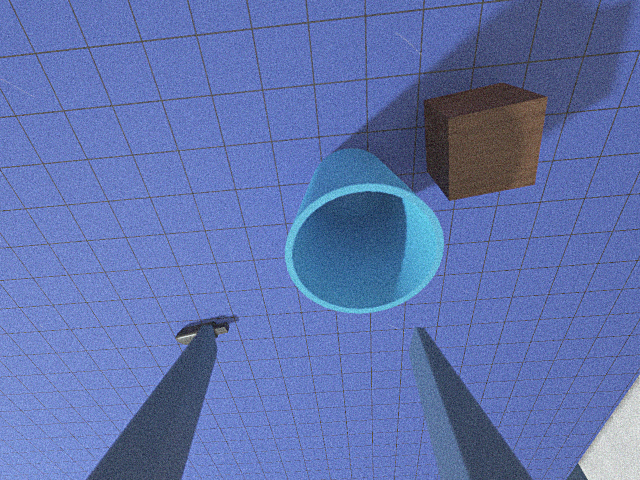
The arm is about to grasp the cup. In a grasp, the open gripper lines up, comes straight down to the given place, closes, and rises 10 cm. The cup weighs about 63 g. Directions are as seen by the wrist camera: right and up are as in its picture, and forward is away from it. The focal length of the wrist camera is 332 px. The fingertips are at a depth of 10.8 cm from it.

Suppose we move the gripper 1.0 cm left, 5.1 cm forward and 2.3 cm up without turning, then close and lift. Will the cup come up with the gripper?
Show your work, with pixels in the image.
Open fingertips: (228, 258) and (362, 260)
Their height above the table: 9.2 cm
Way in: clear.
Between the pads: nothing. They close 0.6 cm short of it.
Answer: No

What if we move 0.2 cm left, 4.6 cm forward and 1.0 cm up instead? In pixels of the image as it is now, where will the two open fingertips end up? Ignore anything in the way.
(242, 285) and (380, 287)

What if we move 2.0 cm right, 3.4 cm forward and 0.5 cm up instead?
(286, 303) and (436, 304)

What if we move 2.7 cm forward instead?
(235, 317) and (393, 319)

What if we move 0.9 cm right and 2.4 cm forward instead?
(257, 319) and (417, 320)

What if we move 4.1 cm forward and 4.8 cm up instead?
(243, 203) and (386, 205)

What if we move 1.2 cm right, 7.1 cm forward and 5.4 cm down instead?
(279, 399) and (398, 400)
